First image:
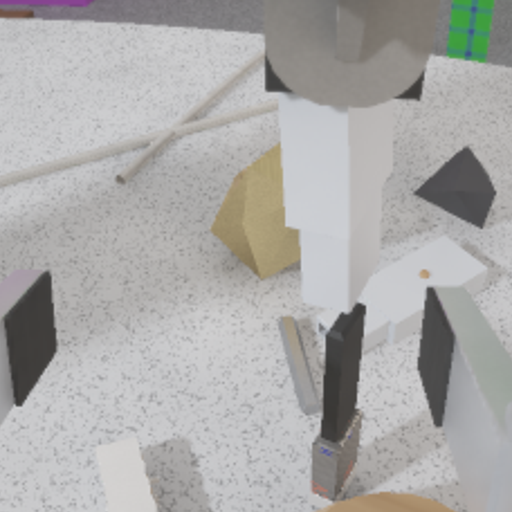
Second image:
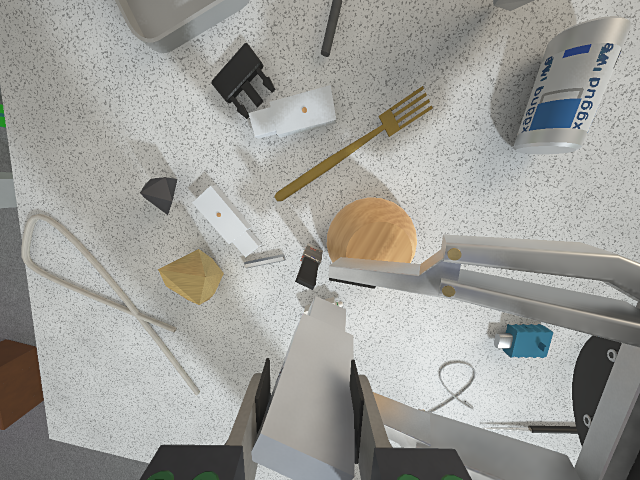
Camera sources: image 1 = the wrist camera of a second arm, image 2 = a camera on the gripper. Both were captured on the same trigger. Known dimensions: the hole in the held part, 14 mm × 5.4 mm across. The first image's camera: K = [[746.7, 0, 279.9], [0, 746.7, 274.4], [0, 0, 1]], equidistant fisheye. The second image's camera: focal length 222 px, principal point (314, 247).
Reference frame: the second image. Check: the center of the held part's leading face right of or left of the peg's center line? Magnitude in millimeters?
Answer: right, 14.8 mm
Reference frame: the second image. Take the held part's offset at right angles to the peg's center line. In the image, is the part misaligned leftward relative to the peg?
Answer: No
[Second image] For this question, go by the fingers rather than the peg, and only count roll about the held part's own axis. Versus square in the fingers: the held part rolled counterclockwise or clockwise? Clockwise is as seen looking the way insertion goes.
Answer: clockwise
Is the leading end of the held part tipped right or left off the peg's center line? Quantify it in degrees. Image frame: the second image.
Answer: right, 5 degrees
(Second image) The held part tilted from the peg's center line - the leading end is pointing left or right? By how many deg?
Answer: right, 5 degrees
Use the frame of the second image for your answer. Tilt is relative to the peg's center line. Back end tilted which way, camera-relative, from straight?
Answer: Away from the camera.
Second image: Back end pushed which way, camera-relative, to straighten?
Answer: Toward the camera.
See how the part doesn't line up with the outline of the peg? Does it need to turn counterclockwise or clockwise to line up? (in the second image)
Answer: clockwise
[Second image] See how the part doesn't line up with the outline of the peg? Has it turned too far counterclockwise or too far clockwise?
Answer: counterclockwise
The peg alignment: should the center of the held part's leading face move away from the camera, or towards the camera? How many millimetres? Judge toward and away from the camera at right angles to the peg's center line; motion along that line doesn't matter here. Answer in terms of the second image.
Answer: towards, 0.8 mm
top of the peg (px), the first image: (346, 316)
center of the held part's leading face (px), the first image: (342, 280)
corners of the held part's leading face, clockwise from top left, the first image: (336, 249), (380, 259), (349, 315), (301, 303)
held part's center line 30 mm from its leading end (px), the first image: (341, 142)
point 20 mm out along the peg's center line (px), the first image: (351, 251)
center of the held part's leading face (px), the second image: (327, 309)
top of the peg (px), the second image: (305, 284)
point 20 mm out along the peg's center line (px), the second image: (301, 299)
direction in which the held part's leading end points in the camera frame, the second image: [0.16, -0.31, 0.94]
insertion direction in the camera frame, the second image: [0.06, -0.27, 0.96]
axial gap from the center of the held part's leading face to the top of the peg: 25.2 mm
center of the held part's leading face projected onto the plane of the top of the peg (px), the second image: (327, 288)
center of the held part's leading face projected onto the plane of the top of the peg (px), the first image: (337, 364)
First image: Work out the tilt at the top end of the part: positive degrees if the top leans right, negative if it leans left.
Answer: -3°
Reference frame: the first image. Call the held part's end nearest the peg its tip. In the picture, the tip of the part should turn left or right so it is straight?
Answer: left
